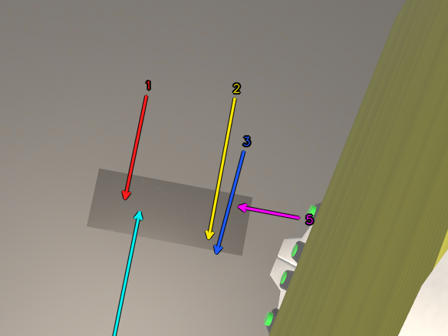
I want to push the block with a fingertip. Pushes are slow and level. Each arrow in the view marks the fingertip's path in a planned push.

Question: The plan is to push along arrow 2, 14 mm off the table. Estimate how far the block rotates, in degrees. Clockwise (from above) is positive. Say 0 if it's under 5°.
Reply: 46
